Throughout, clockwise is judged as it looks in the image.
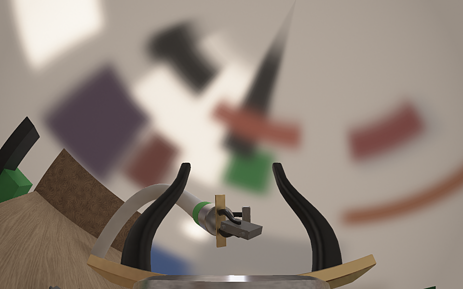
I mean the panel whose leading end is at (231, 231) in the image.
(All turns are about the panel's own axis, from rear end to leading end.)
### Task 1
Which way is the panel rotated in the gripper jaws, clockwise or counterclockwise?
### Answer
clockwise
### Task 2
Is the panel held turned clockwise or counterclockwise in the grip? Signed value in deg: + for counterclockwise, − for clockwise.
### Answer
-11
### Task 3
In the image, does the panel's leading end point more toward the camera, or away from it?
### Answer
toward
